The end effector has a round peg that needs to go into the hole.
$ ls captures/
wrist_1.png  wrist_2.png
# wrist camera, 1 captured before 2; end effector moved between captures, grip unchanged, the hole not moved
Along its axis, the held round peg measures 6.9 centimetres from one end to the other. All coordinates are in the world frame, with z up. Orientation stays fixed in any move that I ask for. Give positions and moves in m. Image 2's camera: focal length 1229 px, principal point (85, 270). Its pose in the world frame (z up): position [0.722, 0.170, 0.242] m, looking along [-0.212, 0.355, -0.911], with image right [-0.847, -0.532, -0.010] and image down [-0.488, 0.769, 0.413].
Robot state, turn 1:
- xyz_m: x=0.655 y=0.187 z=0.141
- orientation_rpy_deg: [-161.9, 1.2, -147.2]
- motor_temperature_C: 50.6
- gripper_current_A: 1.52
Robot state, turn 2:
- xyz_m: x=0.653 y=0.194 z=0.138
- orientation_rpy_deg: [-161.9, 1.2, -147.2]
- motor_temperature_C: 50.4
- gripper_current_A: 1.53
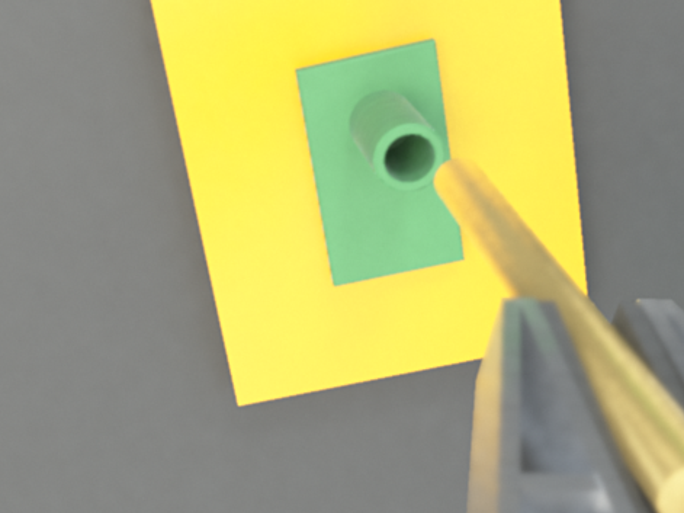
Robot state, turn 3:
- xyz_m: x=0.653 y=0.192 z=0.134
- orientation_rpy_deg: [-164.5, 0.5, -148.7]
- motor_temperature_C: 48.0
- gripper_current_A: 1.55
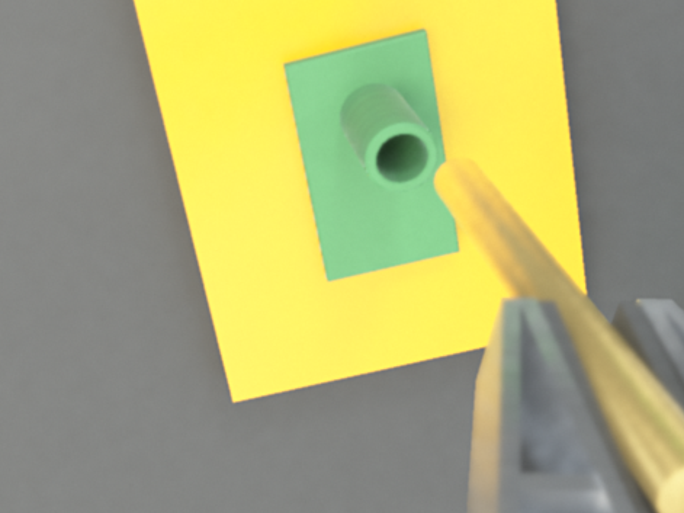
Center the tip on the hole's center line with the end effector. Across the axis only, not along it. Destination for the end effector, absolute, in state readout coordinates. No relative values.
x=0.653 y=0.197 z=0.134
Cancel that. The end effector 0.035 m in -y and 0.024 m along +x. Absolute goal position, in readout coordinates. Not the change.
x=0.677 y=0.157 z=0.134
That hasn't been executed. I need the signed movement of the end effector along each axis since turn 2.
x=0.000 y=-0.002 z=-0.004
